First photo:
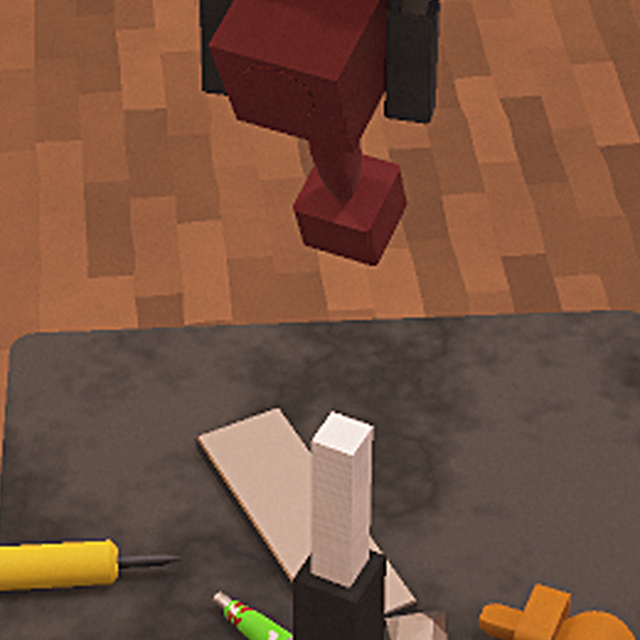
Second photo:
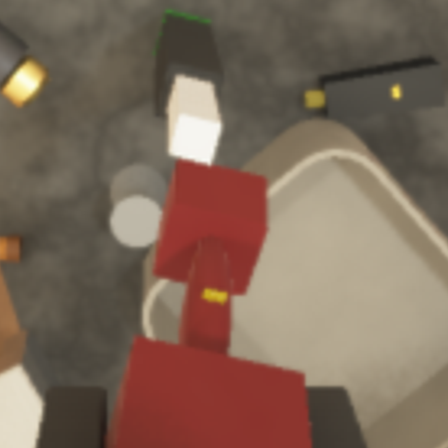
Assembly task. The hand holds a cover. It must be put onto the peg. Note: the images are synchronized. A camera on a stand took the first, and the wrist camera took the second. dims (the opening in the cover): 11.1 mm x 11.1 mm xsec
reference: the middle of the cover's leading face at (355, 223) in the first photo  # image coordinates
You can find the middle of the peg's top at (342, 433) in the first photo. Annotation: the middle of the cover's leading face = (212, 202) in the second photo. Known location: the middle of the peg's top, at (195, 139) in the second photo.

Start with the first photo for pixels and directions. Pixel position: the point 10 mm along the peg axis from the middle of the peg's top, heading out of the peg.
(342, 402)
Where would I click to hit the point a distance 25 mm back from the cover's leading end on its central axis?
(339, 159)
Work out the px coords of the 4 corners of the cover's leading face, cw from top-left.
(334, 179), (409, 201), (376, 268), (301, 245)
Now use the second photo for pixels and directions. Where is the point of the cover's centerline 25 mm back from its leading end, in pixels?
(207, 291)
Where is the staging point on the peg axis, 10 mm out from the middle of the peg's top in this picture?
(196, 150)
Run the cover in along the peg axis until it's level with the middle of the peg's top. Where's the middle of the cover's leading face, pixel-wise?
(200, 121)
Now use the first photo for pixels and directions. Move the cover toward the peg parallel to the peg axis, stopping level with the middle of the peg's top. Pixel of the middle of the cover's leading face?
(351, 420)
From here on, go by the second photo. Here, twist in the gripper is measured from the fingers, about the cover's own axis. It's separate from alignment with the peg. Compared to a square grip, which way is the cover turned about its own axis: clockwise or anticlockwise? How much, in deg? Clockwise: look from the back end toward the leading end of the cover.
12.1° clockwise
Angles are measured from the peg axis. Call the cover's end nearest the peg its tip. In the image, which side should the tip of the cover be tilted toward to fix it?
Left
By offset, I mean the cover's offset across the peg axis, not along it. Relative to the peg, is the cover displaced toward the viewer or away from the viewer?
Toward the viewer
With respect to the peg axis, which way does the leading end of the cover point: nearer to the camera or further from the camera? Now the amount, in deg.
18.2° nearer
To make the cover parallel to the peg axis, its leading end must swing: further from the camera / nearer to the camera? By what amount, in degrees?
18.2° further
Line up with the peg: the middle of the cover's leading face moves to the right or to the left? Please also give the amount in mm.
1.9 mm left
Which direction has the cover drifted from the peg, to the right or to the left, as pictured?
It has drifted to the right.
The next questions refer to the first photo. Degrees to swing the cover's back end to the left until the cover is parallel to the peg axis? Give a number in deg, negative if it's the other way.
-8.5
